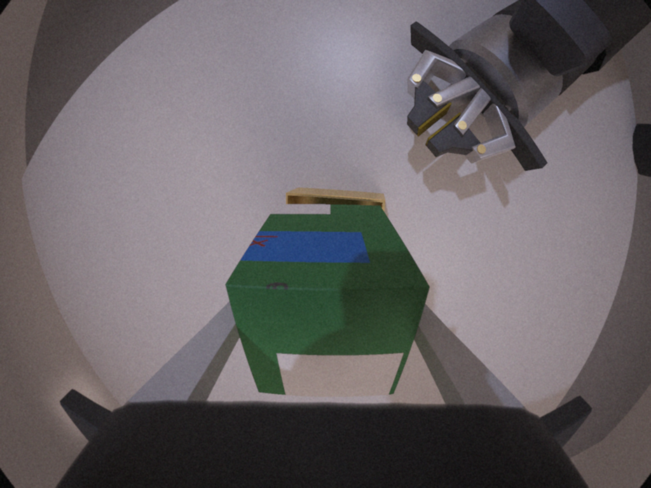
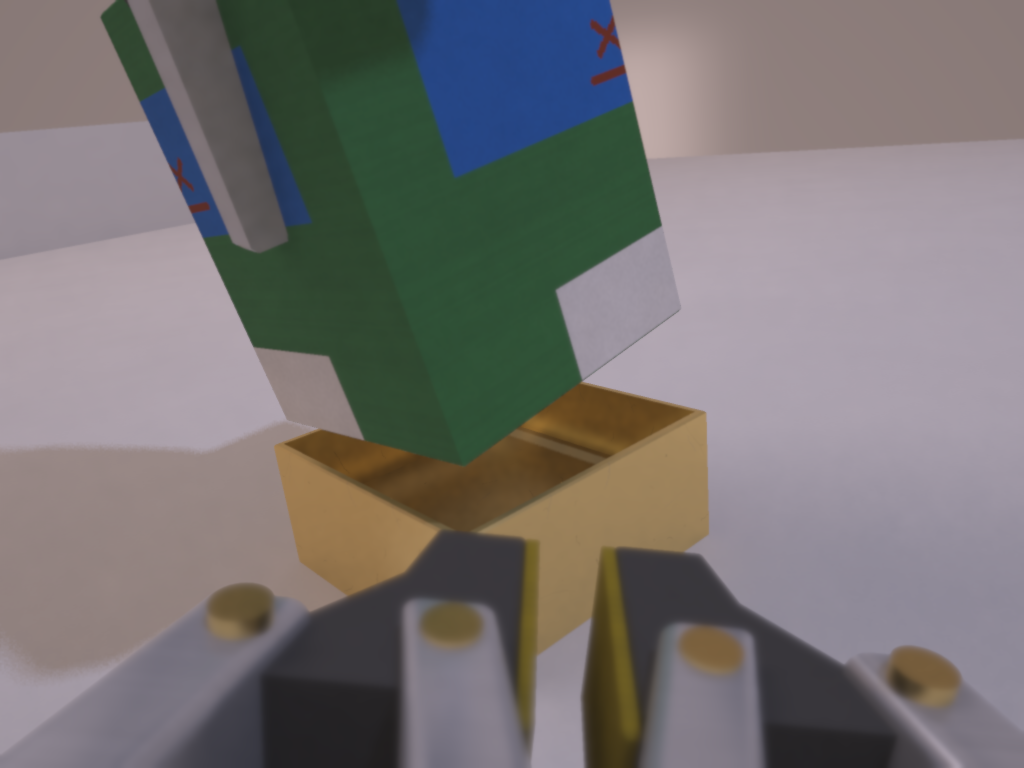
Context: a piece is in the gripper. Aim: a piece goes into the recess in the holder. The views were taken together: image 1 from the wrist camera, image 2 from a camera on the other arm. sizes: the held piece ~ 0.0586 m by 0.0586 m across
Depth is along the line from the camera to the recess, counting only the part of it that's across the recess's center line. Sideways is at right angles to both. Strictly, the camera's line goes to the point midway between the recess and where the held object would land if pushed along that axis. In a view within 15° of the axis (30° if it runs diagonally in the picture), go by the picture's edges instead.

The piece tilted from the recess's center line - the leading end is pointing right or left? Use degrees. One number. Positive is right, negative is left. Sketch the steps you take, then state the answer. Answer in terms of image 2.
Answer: Leading end at [478, 367]
50 mm back along its center line: [390, 115]
If it were straight, that would be at [445, 103]
The difference has a component of 55.9 px left
At about 5.65 px/mm, that's 55.9 / 5.65 = 9.9 mm
Its rear end leans asin(9.9 / 50) = 11° that way, so its leading end points right
Answer: 11

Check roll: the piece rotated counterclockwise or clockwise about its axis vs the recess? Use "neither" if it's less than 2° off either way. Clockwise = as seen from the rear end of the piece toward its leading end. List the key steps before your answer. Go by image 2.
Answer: Across its leading end, its midline runs from [362, 441] to [572, 308]
Matched to the recess, that would run from [360, 441] to [574, 308]
So it's rolled about 1° counterclockwise
Answer: neither

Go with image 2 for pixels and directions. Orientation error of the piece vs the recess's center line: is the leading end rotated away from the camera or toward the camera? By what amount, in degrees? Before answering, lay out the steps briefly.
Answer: If it were straight, the piece would be seen about 72° from end-on
It's seen about 70° from end-on
Its rear end leans 72 - 70 = 2° toward the camera, so its leading end points away from the camera
Answer: Away, 2°

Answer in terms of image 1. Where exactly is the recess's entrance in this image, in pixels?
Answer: [331, 243]

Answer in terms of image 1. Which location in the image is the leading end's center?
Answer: [328, 250]

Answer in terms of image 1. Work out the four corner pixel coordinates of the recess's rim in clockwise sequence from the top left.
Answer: [287, 195], [382, 202], [372, 289], [288, 278]

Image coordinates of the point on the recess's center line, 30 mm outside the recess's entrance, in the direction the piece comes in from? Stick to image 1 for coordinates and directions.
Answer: [322, 262]

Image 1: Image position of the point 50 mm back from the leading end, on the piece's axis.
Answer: [327, 303]

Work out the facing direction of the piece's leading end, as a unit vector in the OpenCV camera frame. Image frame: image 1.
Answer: [0.01, -0.42, 0.91]

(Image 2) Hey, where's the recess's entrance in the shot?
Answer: [485, 427]

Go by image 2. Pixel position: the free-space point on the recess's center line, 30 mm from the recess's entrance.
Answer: [467, 284]

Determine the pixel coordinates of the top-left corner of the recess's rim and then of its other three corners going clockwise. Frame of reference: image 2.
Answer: [283, 443], [498, 363], [695, 411], [463, 534]

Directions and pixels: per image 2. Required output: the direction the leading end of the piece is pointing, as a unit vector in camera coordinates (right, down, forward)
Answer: [0.29, 0.88, 0.37]

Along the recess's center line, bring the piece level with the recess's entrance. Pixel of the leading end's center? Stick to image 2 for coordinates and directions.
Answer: [486, 428]

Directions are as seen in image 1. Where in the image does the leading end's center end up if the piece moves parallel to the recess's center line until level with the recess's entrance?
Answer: [331, 243]
